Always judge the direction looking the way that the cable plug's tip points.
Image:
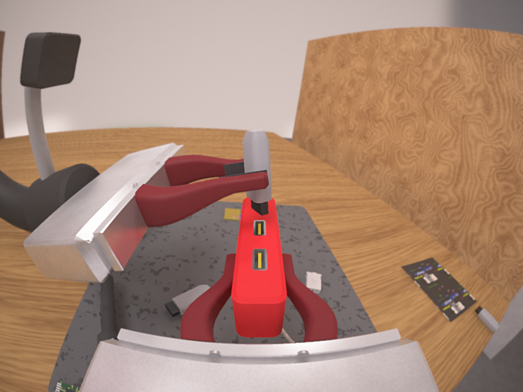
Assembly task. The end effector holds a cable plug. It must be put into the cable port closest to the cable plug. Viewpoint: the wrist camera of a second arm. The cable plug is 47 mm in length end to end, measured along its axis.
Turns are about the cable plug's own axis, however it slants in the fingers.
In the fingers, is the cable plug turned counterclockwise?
Yes
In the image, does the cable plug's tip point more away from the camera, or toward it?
Away
